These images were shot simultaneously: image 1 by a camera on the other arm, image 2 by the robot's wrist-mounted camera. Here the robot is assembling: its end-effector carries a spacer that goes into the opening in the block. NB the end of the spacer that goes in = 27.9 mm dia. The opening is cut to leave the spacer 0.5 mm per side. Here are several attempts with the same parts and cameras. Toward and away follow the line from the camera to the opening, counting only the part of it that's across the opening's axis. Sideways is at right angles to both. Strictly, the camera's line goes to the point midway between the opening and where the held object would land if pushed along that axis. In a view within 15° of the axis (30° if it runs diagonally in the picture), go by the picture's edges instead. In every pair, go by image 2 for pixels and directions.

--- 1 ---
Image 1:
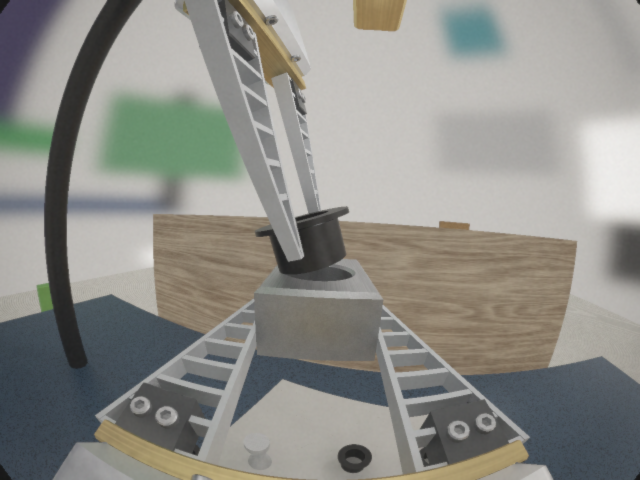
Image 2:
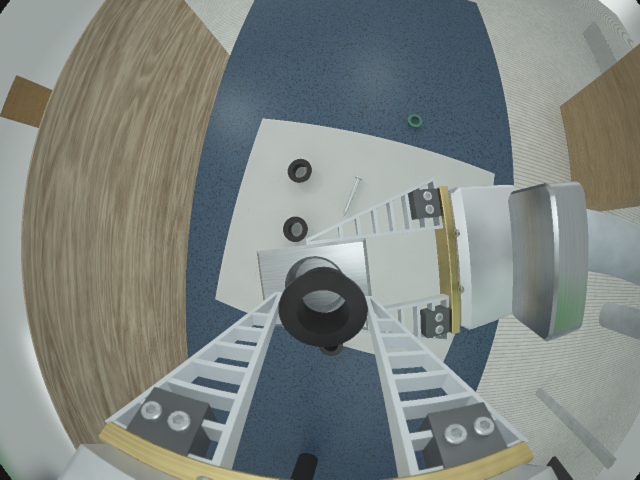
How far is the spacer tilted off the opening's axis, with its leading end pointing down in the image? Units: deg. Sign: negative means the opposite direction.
-16
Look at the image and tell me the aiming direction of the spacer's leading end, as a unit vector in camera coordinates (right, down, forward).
[0.02, -0.27, 0.96]

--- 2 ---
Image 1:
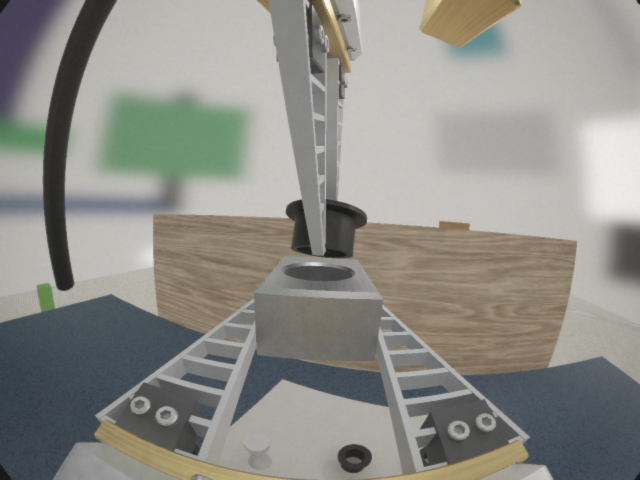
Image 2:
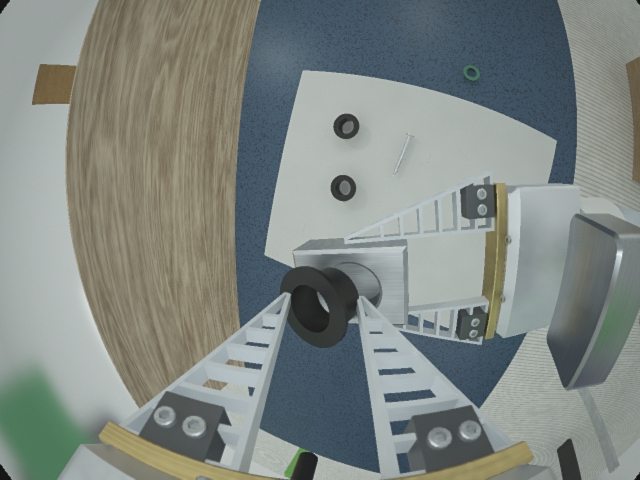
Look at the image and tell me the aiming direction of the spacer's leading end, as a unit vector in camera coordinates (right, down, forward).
[0.64, -0.17, 0.75]

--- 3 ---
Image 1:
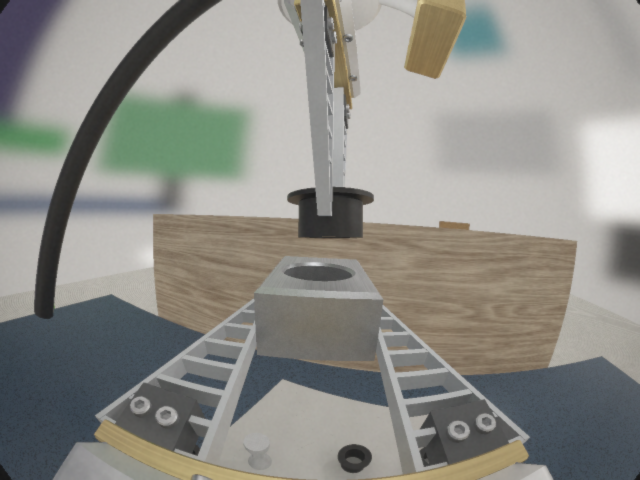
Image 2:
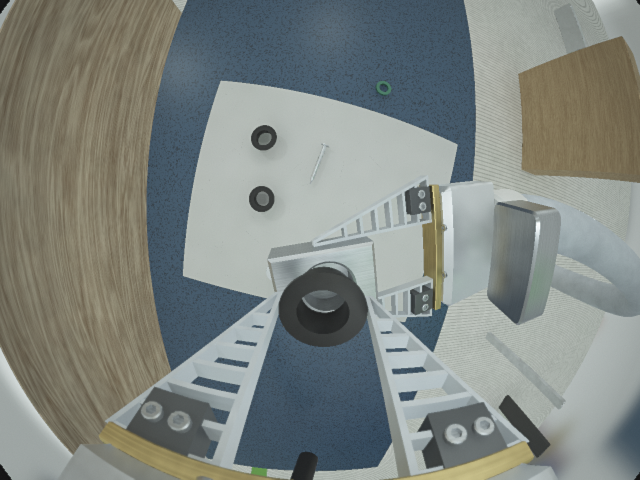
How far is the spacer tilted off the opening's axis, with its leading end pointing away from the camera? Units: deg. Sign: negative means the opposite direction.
-2
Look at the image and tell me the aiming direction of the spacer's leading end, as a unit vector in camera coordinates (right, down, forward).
[0.02, -0.27, 0.96]
